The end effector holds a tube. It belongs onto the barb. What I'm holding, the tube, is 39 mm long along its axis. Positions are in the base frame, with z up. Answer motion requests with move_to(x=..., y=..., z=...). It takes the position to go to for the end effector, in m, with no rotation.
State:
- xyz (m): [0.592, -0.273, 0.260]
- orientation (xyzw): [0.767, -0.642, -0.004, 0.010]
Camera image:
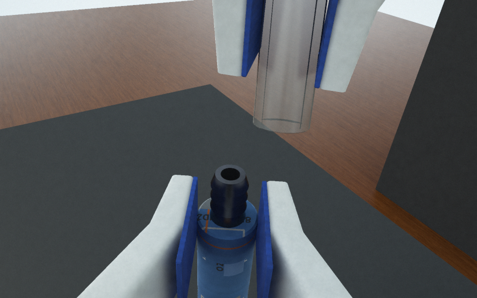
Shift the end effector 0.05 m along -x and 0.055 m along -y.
move_to(x=0.542, y=-0.328, z=0.260)
